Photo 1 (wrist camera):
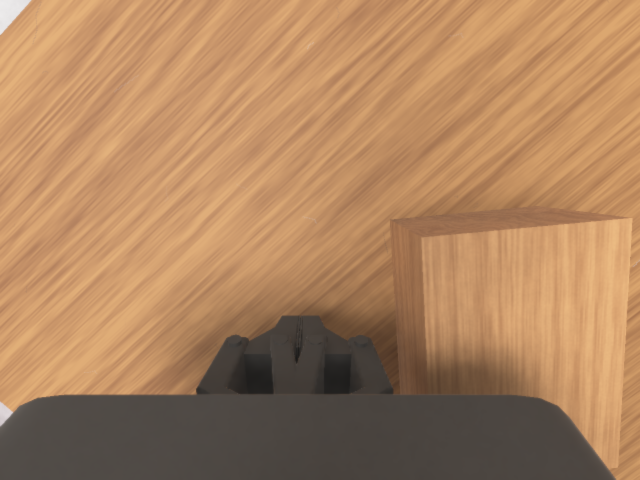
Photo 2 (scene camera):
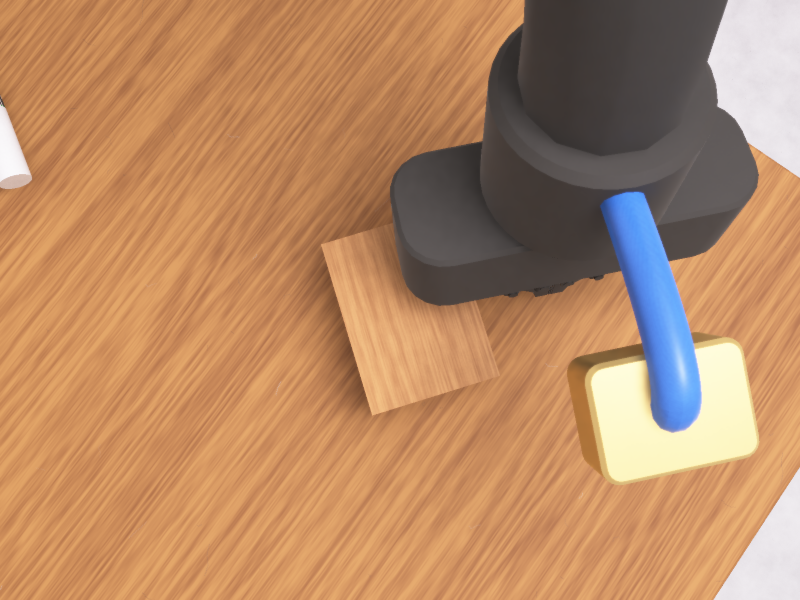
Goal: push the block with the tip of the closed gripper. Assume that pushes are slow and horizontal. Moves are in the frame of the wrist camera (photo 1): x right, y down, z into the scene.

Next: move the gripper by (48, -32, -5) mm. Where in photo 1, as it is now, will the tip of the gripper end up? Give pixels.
(426, 257)

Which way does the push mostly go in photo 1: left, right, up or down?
right

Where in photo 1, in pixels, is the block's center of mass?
(490, 329)

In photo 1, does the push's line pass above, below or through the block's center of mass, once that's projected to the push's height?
Above it

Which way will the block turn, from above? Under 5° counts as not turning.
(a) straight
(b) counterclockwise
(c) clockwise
c
